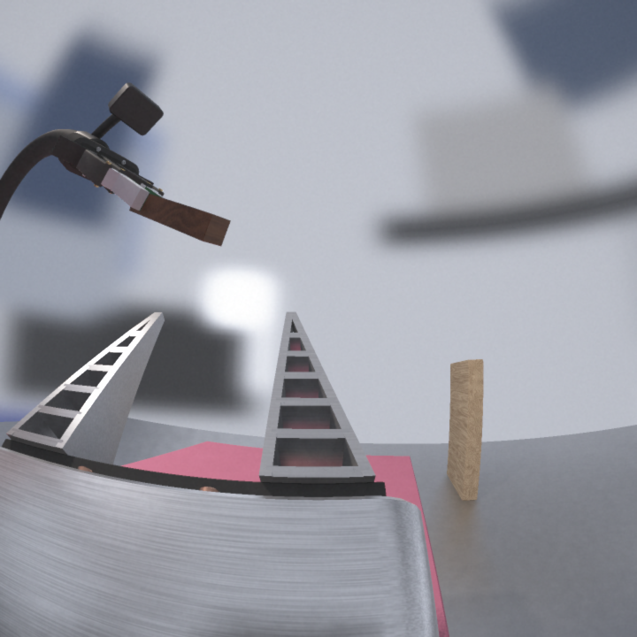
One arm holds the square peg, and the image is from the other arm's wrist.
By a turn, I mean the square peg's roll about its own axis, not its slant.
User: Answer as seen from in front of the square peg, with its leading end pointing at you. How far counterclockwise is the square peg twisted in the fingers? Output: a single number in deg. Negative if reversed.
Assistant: 6
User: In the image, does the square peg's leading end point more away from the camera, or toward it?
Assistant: toward
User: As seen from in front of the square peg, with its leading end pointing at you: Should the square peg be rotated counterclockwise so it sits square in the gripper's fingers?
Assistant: no
